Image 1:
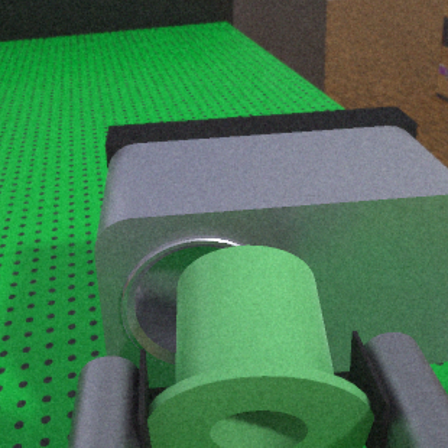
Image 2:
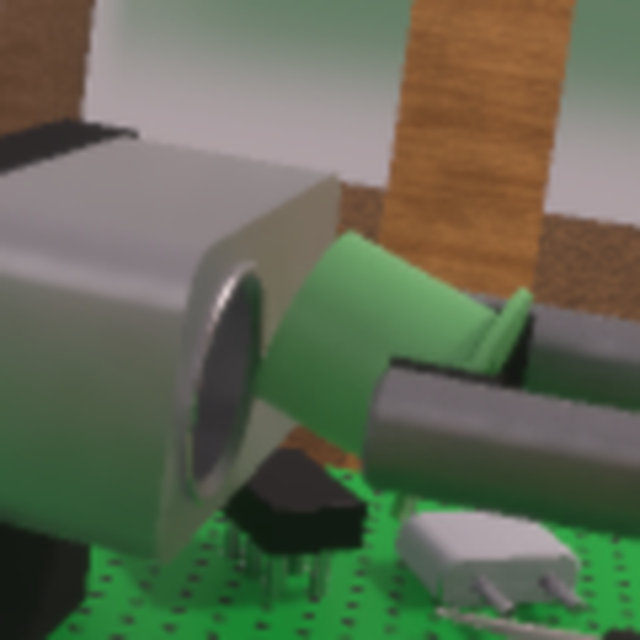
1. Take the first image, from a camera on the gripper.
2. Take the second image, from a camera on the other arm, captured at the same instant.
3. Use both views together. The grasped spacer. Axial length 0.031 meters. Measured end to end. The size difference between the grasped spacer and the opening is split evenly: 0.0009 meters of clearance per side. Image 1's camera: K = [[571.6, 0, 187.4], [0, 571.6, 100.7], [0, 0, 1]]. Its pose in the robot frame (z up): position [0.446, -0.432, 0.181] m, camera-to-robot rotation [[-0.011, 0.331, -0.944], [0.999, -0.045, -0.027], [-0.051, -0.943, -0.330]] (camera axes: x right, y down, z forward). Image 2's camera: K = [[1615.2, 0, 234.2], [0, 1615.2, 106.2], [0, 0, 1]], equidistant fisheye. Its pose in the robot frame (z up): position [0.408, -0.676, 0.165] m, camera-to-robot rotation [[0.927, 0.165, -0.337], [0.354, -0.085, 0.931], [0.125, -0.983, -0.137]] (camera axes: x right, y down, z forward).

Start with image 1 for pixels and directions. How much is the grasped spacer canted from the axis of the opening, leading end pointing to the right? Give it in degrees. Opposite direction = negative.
6

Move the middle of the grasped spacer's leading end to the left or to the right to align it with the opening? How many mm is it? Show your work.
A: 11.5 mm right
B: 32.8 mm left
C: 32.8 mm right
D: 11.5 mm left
Leading end at (245, 289), opening at (201, 308)
Gap along the axis ≈ 8.6 mm
Pushed straight in, it lands at (240, 267)
Its miss has a component of 45.7 px to the right
Scale that way ≈ 3.99 px/mm
Offset = 45.7 / 3.99 = 11.5 mm
Answer: D

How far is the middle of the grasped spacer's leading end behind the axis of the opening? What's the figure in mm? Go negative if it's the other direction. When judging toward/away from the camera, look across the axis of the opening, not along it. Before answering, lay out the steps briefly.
Image 1: leading end at (245, 289), opening at (201, 308)
Image 2: leading end at (305, 315), opening at (230, 385)
Let g be the gap along the axis, d the offset away from image 1's camera, and s the offset to the right in image 1
s ≈ 11.4 mm
In image 1 it looks -3.0 mm out along the axis: 0.63 g + 0.77 d - 0.05 s = -3.0
In image 2 it looks 9.8 mm out along the axis: 0.97 g + 0.1 d + 0.22 s = 9.8
Solving: g = 8.6 mm, d = -10.2 mm
Answer: -10.2

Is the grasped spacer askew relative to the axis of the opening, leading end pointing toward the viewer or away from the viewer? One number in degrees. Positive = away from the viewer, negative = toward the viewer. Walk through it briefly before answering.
If it were straight, the grasped spacer would be seen about 38° from end-on
It's seen about 56° from end-on
Its rear end leans 56 - 38 = 18° away from the viewer, so its leading end points toward the viewer
Answer: -18

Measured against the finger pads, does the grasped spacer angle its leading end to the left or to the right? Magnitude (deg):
4 deg right

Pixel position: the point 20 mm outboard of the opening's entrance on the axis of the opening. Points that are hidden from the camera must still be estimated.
(208, 369)

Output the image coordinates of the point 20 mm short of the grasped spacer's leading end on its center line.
(253, 373)

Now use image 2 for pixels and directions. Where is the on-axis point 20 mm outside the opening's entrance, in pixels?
(347, 410)

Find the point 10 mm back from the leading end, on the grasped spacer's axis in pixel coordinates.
(356, 345)

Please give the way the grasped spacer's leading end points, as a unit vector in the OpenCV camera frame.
[-0.84, -0.46, 0.28]

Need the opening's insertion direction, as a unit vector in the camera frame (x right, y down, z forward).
[-0.95, -0.16, 0.27]

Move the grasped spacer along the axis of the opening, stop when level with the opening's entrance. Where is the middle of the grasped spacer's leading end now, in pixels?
(256, 306)

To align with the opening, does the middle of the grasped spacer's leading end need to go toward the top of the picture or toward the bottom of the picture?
Down

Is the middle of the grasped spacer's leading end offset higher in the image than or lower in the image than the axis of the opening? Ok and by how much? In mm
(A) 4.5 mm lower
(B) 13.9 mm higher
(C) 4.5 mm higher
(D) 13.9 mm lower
B
